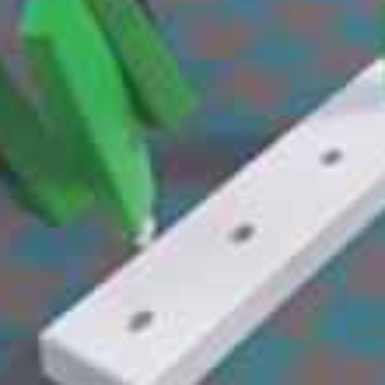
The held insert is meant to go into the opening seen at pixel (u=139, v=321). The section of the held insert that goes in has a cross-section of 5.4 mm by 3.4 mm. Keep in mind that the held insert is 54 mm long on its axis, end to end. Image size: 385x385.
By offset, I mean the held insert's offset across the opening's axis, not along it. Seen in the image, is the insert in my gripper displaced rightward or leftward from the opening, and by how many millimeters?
Rightward, 2.2 mm

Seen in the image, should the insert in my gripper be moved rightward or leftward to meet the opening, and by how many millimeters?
Leftward, 2.2 mm

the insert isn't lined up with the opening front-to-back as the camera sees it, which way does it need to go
forward, toward the camera

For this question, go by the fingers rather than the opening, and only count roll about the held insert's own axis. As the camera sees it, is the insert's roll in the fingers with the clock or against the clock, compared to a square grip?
against the clock

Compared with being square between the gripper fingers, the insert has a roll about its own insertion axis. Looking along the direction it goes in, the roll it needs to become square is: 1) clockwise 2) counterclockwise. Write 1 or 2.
1

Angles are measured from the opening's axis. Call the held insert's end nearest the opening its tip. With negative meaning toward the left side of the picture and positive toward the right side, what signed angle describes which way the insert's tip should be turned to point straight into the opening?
-11°

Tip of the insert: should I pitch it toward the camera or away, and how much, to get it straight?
Toward, 15°

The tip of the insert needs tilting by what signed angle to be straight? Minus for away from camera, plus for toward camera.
+15°
